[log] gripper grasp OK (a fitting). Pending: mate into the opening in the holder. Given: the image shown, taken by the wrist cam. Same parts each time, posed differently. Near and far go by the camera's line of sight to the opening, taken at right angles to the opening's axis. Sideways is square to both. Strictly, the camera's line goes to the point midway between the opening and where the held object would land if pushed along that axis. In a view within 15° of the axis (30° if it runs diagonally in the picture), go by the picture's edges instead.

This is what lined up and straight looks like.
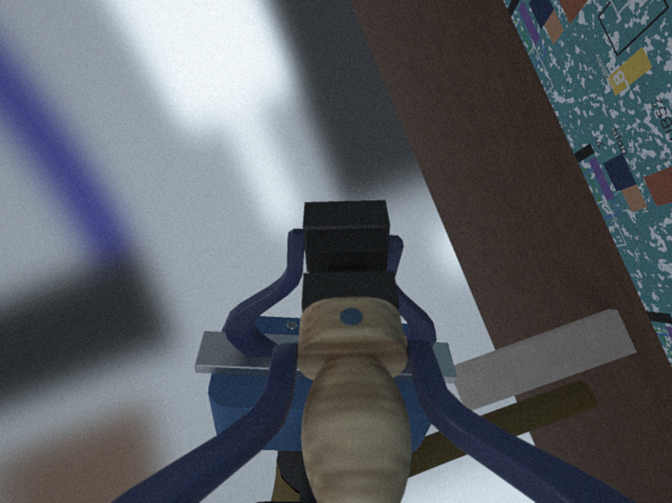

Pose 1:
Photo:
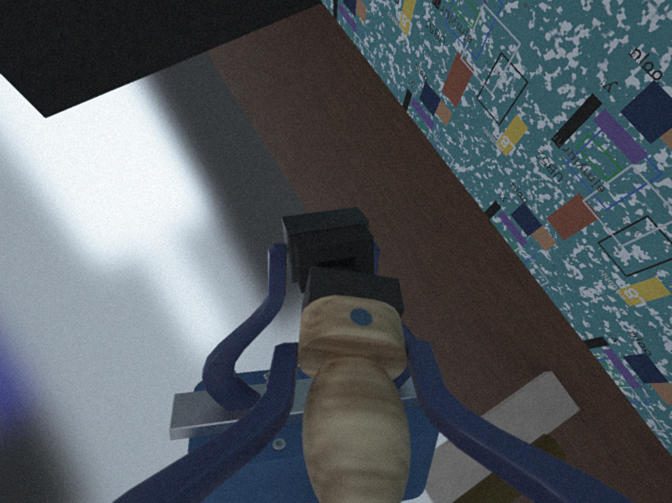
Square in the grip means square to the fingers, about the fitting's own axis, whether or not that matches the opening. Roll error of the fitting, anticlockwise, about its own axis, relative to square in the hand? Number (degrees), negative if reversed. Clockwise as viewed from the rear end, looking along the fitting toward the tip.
-13
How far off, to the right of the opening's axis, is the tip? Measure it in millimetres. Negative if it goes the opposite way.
2
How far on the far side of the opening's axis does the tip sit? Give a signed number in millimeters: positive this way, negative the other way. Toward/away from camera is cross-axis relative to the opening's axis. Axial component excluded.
1
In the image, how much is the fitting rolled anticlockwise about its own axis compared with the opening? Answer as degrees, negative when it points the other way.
-13
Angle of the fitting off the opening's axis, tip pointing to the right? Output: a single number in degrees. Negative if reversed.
18
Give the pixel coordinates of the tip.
(348, 271)
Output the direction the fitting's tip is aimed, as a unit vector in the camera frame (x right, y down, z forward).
[-0.01, -0.64, 0.77]

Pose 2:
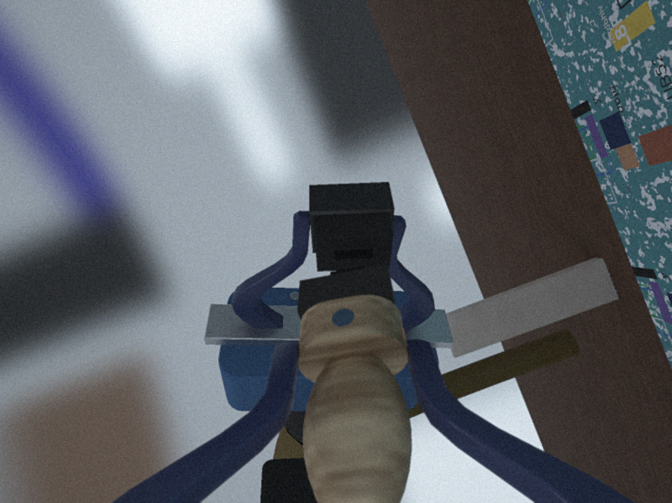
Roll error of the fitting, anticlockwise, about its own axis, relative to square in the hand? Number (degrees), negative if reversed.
12
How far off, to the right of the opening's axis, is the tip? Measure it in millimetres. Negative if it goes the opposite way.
-2
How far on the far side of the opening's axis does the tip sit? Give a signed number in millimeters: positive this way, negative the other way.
0
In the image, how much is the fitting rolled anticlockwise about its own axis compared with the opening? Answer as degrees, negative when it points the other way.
12
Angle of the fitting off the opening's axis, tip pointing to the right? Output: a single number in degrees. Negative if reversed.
1
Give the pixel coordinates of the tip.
(348, 271)
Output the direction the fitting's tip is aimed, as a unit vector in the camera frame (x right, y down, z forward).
[-0.01, -0.64, 0.77]

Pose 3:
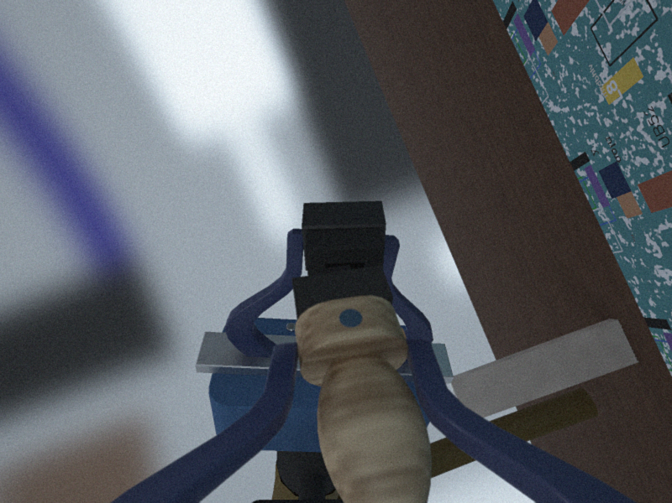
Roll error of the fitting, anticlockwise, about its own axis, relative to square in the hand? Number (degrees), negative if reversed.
0
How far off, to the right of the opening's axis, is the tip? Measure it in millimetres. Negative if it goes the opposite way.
-4
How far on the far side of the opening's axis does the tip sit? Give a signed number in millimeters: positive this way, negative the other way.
-3
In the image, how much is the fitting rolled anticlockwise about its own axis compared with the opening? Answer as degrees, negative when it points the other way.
0
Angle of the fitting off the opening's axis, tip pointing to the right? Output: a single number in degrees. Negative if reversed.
-10
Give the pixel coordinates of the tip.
(332, 270)
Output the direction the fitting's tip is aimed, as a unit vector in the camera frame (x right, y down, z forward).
[-0.18, -0.66, 0.73]
